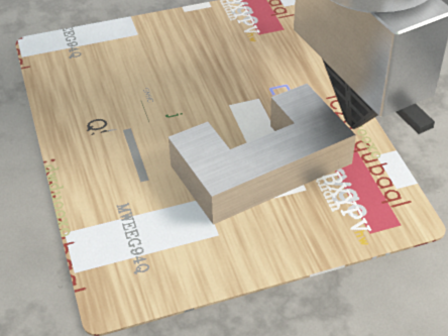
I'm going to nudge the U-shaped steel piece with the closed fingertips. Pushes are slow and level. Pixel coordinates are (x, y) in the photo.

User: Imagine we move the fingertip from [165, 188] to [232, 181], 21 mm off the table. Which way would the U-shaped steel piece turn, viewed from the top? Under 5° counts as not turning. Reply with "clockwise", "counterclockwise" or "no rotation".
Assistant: counterclockwise
